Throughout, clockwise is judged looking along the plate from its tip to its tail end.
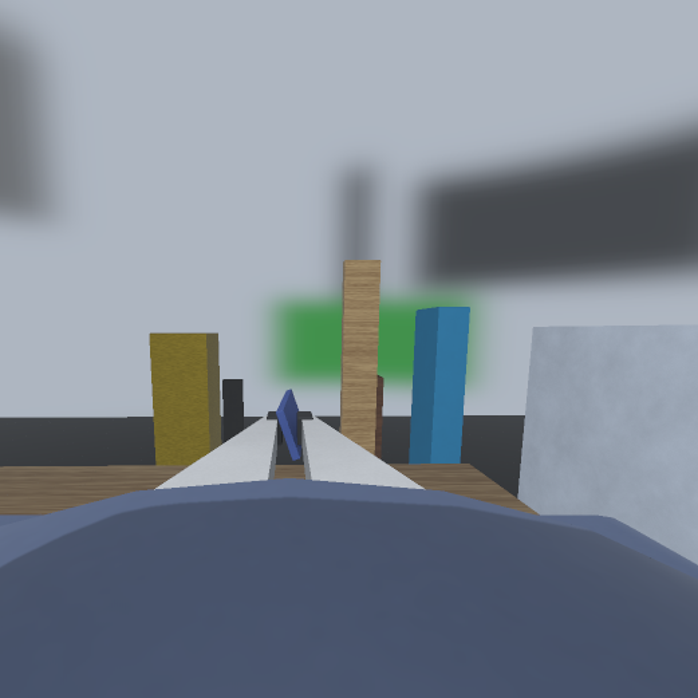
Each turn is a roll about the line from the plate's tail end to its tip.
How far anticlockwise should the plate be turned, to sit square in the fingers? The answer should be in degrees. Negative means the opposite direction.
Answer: 19
